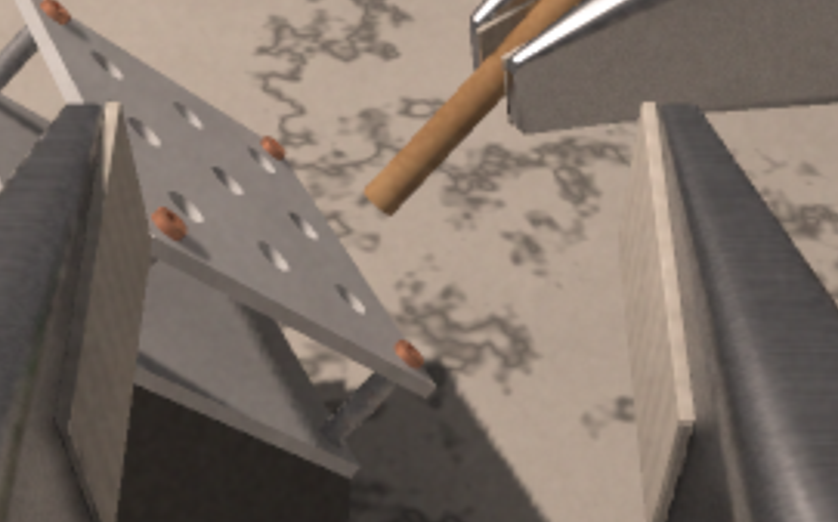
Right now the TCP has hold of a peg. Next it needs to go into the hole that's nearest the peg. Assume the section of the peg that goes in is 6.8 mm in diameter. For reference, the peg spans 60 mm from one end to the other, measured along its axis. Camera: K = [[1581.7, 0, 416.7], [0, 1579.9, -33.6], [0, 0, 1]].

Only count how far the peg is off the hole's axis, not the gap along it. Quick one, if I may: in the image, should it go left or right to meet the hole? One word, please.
left

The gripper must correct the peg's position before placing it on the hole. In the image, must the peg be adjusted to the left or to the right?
To the left

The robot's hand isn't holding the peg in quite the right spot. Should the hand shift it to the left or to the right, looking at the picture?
It should shift it to the left.
